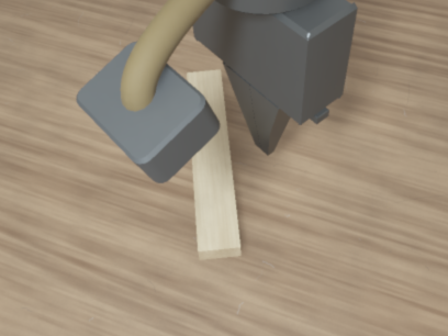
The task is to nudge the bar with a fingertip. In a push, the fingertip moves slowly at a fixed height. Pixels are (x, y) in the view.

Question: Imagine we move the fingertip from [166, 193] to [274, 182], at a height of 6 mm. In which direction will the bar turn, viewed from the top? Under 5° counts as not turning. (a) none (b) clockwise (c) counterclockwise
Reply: c
